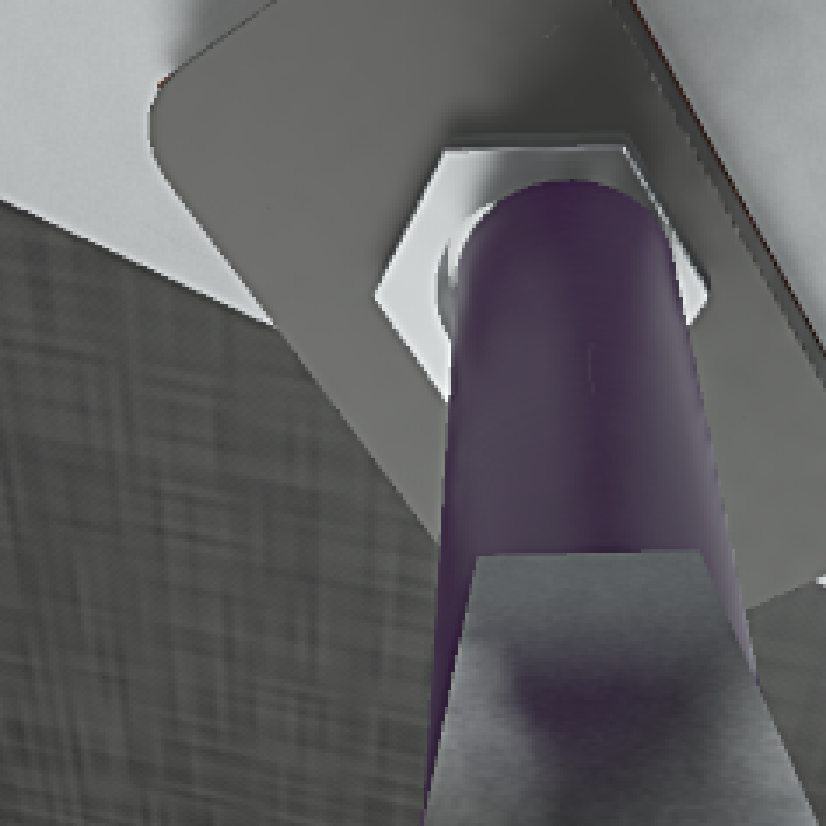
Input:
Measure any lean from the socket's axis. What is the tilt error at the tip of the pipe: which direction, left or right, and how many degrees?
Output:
Left, 8°

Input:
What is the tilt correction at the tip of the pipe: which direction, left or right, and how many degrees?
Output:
Right, 8°

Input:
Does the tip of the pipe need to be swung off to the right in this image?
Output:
Yes.

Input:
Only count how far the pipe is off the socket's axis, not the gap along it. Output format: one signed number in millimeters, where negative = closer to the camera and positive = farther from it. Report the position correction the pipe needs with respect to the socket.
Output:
6.8

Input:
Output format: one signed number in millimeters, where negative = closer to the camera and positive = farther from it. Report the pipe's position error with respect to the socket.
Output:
-6.8

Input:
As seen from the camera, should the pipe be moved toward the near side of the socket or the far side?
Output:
far

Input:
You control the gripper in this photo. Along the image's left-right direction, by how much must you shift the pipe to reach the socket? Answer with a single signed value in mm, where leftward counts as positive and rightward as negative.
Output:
+3.3 mm

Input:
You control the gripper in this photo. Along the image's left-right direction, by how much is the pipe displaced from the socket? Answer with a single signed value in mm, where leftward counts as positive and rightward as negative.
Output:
-3.3 mm

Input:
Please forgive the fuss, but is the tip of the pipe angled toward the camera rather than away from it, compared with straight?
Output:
Yes

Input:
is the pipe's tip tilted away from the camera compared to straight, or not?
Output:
no

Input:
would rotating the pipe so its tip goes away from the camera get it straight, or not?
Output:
yes
